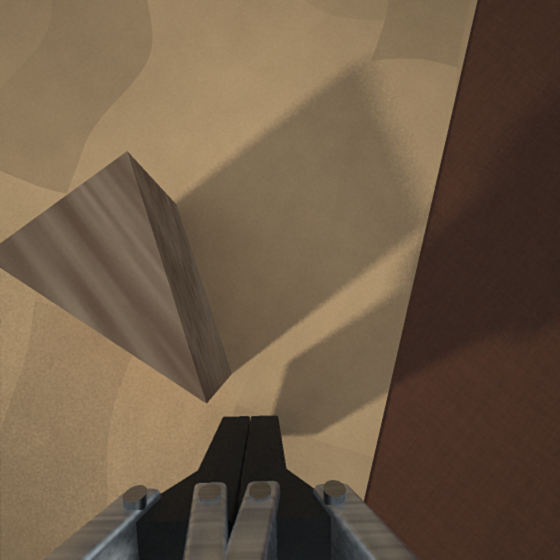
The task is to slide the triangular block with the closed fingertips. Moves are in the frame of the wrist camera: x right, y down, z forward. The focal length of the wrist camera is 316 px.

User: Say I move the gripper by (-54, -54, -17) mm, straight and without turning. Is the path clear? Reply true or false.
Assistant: false

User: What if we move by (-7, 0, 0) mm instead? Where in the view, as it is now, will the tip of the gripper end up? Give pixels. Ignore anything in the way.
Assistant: (229, 445)

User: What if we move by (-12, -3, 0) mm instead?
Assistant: (212, 434)

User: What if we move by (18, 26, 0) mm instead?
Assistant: (308, 529)

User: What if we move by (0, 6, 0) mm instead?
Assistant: (251, 463)
